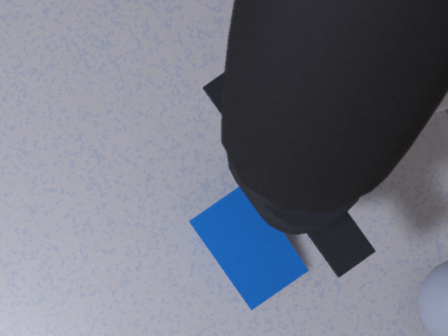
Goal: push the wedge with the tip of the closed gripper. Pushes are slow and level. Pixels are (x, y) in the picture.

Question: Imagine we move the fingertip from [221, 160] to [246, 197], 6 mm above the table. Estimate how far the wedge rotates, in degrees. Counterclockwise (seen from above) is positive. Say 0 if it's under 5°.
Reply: -19

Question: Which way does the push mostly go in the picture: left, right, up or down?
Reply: down
